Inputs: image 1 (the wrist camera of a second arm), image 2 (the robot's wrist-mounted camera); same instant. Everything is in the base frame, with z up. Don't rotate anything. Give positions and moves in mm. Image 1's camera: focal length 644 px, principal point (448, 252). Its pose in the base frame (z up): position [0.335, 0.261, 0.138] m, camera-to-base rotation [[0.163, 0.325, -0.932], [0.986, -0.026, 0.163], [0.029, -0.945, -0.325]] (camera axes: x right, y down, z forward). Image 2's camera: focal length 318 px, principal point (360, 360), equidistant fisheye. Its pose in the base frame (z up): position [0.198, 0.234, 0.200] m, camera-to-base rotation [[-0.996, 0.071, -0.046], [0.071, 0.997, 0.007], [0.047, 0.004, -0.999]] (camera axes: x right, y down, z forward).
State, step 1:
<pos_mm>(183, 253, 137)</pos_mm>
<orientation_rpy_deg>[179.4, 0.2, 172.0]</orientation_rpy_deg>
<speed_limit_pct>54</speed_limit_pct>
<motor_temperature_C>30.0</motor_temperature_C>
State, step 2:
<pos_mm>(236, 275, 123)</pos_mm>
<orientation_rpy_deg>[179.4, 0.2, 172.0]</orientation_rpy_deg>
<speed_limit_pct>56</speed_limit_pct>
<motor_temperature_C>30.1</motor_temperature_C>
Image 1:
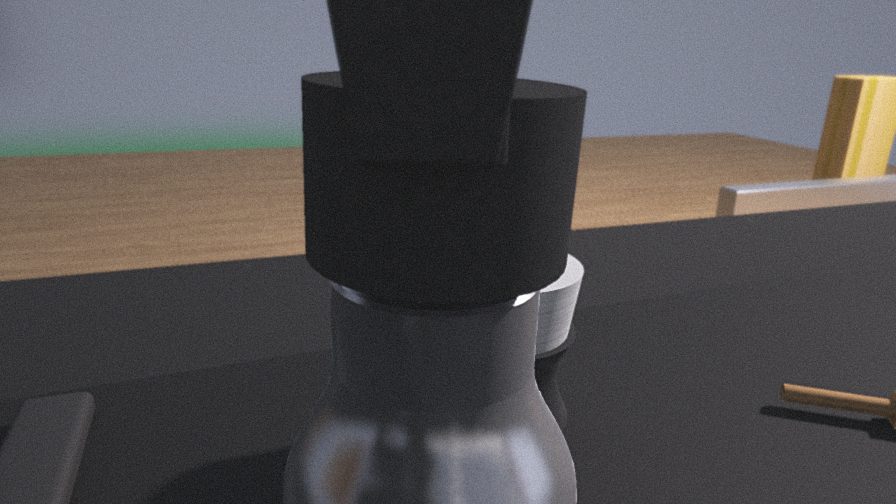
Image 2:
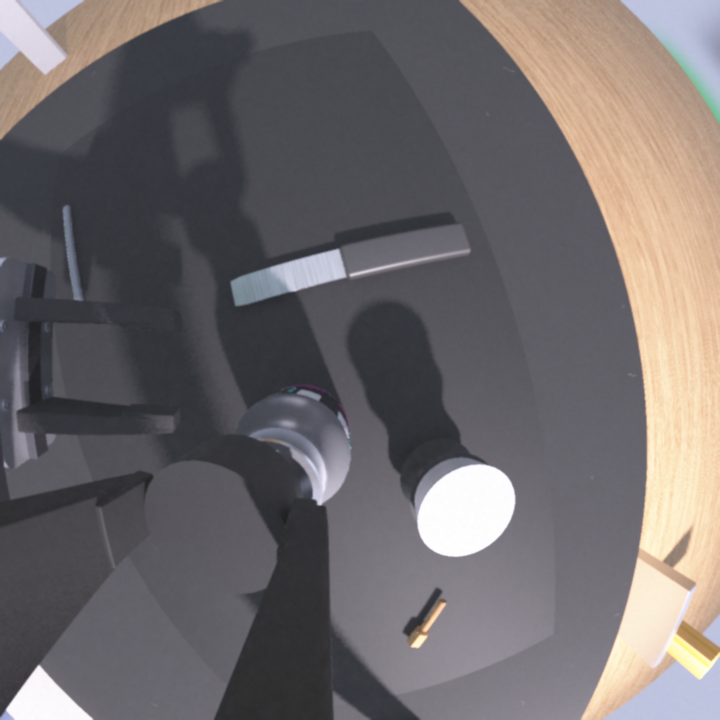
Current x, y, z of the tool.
(236, 275, 123)
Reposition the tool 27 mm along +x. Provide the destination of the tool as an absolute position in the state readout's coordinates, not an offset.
(263, 275, 123)
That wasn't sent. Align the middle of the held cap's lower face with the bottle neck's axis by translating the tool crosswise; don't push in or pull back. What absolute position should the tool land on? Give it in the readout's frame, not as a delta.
(228, 276, 123)
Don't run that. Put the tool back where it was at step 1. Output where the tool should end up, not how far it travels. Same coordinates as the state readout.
(183, 253, 137)
